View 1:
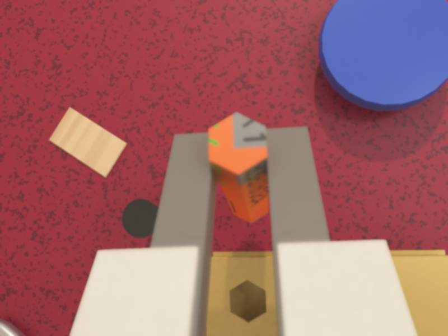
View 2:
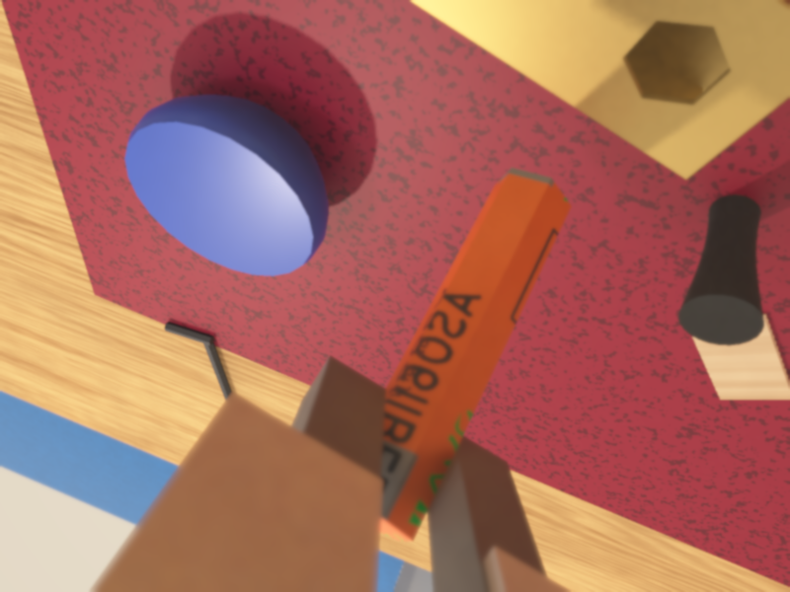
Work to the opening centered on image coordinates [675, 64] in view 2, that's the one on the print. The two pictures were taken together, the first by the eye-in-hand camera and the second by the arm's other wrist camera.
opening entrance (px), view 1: [247, 301]
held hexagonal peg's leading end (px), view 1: [250, 203]
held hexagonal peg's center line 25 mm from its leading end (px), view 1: [247, 189]
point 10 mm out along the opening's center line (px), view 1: [245, 306]
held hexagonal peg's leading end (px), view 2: [532, 195]
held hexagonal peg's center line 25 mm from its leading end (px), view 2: [486, 286]
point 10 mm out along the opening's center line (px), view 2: [667, 98]
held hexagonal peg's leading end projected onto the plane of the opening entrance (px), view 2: [534, 189]
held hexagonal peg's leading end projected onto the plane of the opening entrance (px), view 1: [250, 203]
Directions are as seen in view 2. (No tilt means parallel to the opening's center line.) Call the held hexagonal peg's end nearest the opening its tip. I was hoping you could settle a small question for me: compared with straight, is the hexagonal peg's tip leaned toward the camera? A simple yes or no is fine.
Yes
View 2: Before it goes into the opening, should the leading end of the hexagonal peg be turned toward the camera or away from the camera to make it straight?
away
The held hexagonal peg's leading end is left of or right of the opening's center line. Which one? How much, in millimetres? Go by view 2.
19 mm left
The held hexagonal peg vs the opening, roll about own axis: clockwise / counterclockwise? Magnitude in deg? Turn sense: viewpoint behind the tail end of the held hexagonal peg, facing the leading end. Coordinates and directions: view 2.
2 deg counterclockwise
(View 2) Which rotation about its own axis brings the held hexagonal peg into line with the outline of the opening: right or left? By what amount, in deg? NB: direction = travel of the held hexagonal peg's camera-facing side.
2 deg right
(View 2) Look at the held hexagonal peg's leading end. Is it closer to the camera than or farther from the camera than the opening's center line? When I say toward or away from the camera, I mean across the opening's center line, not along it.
farther
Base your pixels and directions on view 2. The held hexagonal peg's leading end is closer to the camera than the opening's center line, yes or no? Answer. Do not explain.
no
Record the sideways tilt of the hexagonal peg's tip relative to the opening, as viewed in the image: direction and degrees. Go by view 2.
Right, 6°
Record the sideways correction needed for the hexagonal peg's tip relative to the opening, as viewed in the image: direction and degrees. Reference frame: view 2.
Left, 6°
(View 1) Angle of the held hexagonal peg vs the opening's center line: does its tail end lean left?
no
